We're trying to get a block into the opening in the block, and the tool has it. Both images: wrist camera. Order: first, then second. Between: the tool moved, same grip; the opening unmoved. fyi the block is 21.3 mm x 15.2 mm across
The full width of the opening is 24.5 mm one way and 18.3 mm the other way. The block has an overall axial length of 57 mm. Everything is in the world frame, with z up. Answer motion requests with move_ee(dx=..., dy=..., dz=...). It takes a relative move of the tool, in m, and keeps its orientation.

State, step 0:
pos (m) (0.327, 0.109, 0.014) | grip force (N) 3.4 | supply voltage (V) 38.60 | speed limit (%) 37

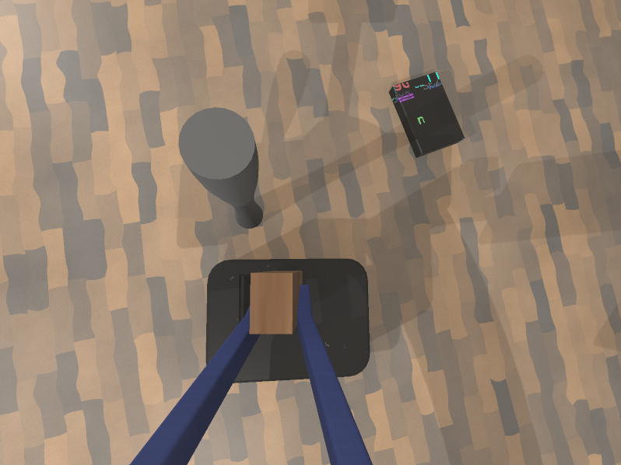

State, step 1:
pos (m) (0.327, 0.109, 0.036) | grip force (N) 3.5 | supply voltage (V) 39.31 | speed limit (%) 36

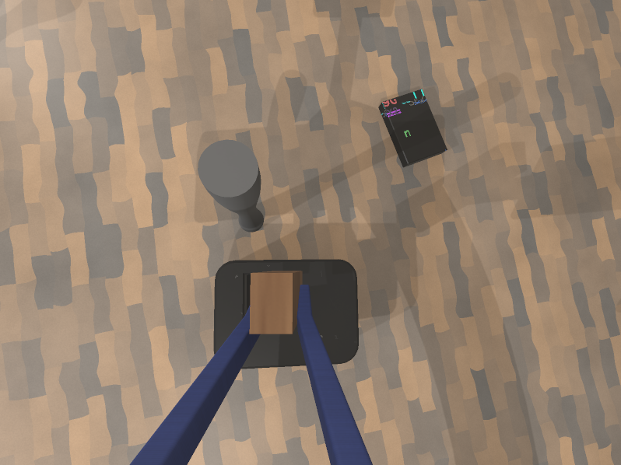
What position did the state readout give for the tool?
(0.327, 0.109, 0.036)

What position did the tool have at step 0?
(0.327, 0.109, 0.014)
